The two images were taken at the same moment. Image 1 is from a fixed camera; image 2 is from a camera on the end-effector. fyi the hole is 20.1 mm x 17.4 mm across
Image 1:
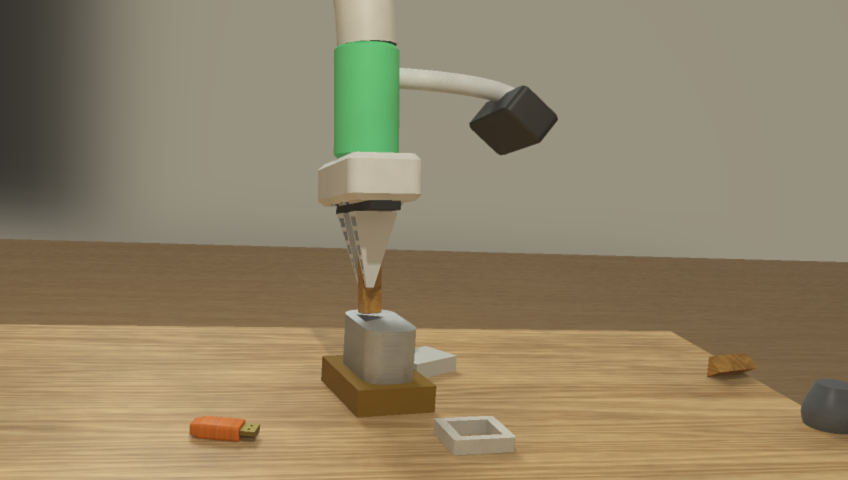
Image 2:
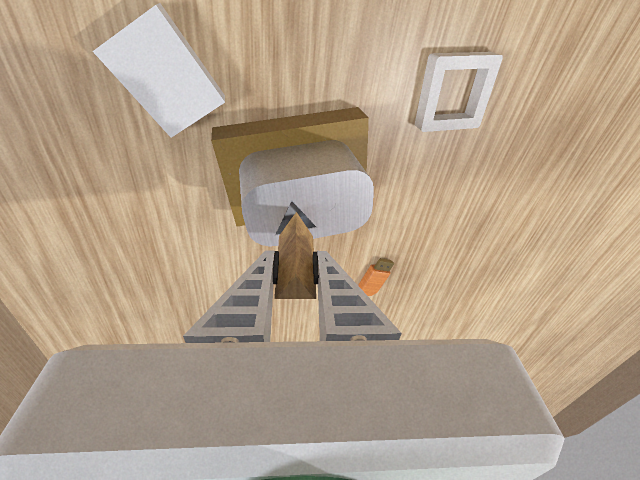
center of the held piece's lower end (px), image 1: (367, 313)
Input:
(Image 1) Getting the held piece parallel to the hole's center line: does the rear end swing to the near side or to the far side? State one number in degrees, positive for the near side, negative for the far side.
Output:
9
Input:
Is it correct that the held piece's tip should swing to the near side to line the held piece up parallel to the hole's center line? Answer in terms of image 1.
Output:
no
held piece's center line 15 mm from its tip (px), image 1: (367, 290)
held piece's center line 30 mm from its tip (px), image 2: (295, 273)
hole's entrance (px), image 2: (294, 221)
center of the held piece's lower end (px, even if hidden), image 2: (296, 227)
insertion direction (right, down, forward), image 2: [-0.22, -0.63, 0.74]
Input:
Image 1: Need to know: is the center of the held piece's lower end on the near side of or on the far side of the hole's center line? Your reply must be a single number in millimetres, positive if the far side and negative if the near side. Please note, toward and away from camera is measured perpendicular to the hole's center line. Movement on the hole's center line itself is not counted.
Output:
-0.5
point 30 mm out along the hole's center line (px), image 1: (371, 273)
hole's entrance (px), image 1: (369, 317)
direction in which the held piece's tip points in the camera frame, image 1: [0.00, 1.00, -0.01]
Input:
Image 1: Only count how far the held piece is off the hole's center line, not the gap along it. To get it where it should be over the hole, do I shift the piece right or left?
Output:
right
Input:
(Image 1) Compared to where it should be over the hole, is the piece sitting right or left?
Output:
left
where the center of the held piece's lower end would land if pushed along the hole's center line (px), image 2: (295, 224)
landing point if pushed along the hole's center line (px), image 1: (367, 317)
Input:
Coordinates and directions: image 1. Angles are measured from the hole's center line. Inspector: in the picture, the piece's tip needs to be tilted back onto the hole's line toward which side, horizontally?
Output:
Left
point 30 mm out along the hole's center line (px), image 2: (306, 264)
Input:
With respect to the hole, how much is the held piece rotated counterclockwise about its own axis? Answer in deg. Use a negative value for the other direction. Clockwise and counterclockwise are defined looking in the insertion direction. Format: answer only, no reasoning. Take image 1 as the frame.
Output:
-7
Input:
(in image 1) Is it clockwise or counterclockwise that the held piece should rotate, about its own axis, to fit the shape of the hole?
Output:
counterclockwise
